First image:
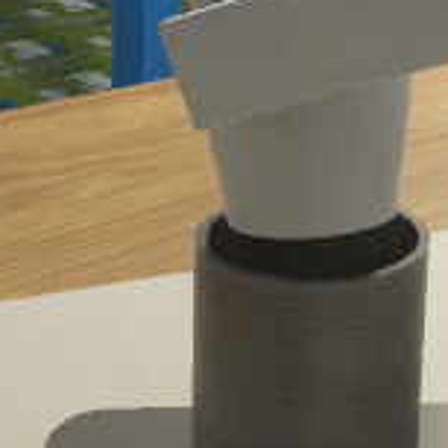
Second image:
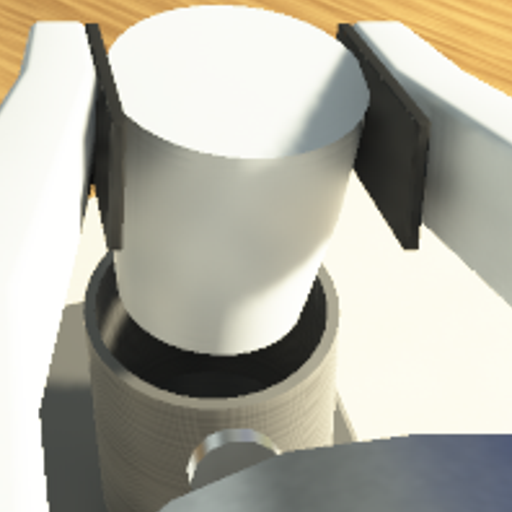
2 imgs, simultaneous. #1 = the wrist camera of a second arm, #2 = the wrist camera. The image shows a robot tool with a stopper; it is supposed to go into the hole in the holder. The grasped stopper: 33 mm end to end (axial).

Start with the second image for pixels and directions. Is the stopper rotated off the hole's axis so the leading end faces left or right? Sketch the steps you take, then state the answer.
Leading end at (209, 287)
30 mm back along its center line: (233, 95)
If it were straight, that would be at (204, 112)
The difference has a component of 29.3 px right
At about 8.85 px/mm, that's 29.3 / 8.85 = 3.3 mm
Its top leans asin(3.3 / 30) = 6° that way, so its leading end points left
Answer: left
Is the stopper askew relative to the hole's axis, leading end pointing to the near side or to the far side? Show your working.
If it were straight, the stopper would be seen about 41° from end-on
It's seen about 47° from end-on
Its top leans 47 - 41 = 6° to the far side, so its leading end points to the near side
Answer: near side
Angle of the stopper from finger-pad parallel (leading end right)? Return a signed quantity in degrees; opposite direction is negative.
0
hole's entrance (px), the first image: (314, 235)
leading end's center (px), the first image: (313, 215)
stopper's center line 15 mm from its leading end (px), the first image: (308, 110)
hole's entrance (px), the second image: (209, 304)
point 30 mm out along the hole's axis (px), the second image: (205, 133)
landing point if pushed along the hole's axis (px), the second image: (209, 303)
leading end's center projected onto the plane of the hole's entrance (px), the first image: (312, 235)
